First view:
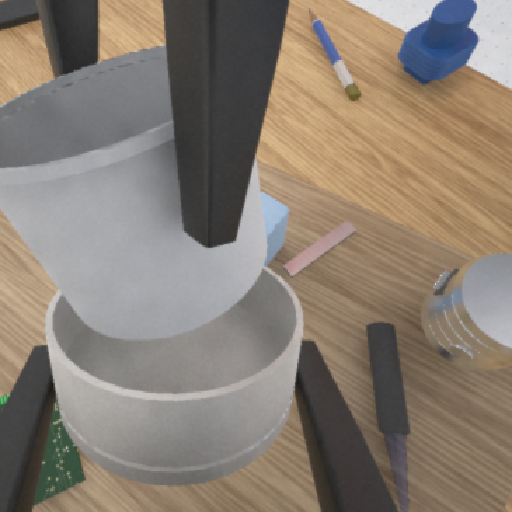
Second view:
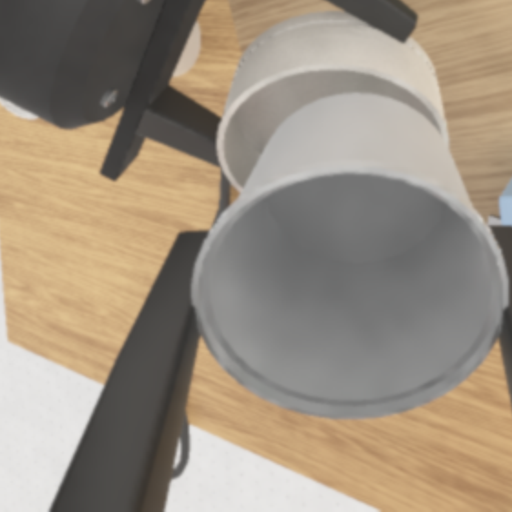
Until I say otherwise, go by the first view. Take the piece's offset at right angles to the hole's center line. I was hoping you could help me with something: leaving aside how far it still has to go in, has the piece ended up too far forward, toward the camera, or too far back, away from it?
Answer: back

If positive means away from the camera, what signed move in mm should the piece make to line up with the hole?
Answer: -5.4 mm

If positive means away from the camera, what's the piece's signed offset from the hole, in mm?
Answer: +5.4 mm

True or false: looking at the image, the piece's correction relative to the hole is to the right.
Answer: True

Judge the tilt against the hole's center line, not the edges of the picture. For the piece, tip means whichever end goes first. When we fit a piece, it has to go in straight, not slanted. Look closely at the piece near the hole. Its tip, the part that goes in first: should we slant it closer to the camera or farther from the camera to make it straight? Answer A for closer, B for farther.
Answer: A

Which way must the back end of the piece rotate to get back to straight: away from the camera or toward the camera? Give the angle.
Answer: Away from the camera, 11°

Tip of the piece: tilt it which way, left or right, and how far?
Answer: 16° to the left

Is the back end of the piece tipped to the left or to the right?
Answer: left

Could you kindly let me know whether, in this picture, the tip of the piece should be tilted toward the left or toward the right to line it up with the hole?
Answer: The tip should be tilted toward the left.
